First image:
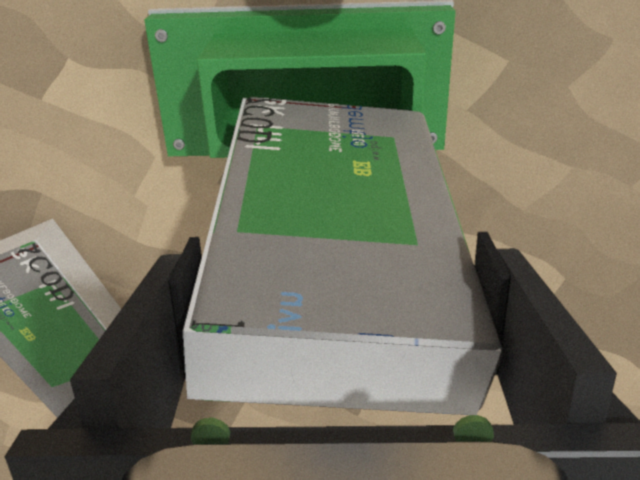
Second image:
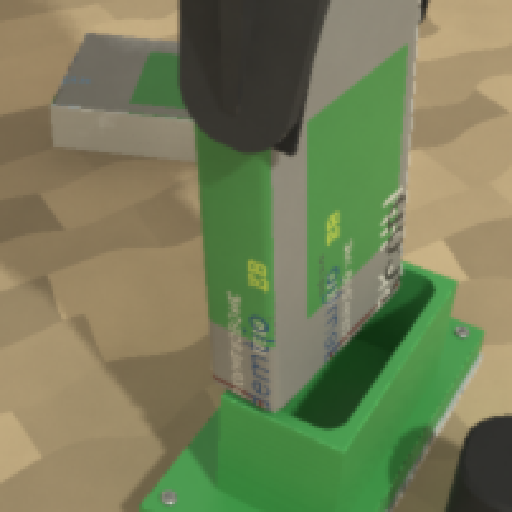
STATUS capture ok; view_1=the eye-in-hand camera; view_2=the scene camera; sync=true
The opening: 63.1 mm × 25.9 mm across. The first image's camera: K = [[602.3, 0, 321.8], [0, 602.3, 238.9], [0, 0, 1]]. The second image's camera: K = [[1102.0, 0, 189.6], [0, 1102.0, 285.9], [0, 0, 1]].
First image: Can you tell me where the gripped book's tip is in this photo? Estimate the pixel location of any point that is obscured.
[332, 132]

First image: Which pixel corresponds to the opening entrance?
[312, 108]

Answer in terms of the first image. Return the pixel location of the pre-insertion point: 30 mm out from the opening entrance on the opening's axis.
[310, 144]

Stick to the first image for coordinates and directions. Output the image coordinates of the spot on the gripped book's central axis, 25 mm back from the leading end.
[333, 171]

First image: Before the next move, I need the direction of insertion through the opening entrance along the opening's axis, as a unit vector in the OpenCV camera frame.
[0.01, -0.52, 0.86]

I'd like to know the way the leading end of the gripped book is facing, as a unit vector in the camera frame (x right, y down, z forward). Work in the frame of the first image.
[0.00, -0.59, 0.81]

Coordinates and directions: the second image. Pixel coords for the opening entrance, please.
[346, 334]

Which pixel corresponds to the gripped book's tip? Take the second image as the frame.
[309, 331]

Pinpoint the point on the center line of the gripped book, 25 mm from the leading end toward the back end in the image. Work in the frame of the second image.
[310, 252]

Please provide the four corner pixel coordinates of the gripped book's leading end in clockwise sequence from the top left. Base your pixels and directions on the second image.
[211, 382], [340, 260], [400, 285], [274, 414]

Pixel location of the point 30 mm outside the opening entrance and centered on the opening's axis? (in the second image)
[359, 242]

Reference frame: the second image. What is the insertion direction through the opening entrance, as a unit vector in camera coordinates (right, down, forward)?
[-0.01, 0.75, 0.67]

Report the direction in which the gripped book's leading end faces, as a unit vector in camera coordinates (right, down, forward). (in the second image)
[0.07, 0.77, 0.63]

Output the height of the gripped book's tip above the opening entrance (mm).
2.0

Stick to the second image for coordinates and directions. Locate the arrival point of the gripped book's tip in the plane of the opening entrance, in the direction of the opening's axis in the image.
[309, 337]

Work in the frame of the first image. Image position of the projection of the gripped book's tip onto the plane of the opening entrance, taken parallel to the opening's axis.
[332, 130]

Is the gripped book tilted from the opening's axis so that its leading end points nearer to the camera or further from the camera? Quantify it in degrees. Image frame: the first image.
5° nearer

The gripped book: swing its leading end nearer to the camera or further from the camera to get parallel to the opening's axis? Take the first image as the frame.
further

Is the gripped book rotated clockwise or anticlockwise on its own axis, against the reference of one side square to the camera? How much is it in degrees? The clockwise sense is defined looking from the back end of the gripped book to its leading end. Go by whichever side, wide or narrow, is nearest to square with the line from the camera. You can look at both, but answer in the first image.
8° clockwise

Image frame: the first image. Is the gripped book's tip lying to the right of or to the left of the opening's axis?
right

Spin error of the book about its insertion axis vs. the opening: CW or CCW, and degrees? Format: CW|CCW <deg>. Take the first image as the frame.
CW 7

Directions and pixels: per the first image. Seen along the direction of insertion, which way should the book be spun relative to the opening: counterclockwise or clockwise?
It should be spun counterclockwise.

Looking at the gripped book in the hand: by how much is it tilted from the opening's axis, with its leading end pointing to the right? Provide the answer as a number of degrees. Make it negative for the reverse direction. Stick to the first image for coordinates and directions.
-1

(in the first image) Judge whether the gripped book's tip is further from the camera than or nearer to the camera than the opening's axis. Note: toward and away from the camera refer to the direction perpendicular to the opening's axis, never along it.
further

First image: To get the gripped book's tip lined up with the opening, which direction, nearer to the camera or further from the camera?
nearer

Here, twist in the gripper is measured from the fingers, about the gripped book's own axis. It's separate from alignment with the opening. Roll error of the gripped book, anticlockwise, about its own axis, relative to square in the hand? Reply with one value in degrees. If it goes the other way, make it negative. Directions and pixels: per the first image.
-7
